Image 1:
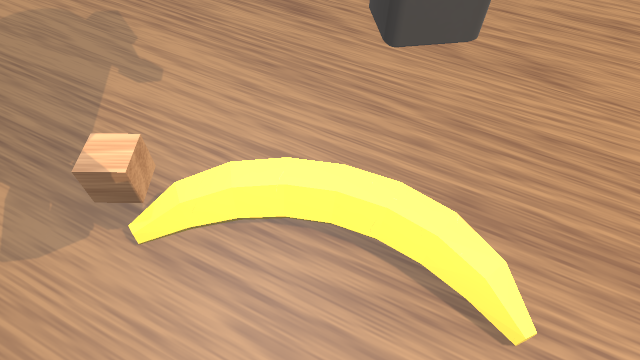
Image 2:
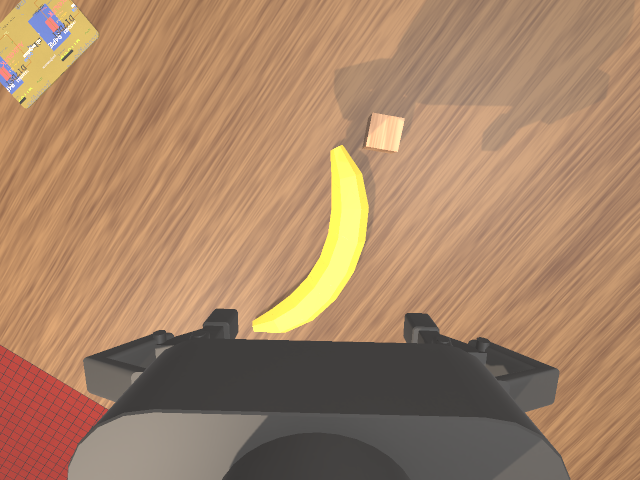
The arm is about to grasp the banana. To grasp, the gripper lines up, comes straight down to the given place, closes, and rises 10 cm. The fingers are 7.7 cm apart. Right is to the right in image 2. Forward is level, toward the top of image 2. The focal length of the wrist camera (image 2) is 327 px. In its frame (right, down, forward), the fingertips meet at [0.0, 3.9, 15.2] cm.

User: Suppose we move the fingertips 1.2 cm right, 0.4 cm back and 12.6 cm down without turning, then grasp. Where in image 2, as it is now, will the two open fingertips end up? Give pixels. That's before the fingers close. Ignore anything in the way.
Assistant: [291, 259] and [382, 261]

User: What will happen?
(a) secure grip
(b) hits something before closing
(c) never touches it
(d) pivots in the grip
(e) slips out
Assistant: a

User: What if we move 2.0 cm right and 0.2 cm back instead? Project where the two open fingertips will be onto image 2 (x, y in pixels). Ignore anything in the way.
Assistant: [281, 325] and [447, 329]

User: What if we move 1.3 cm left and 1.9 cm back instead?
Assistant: [213, 359] and [374, 362]
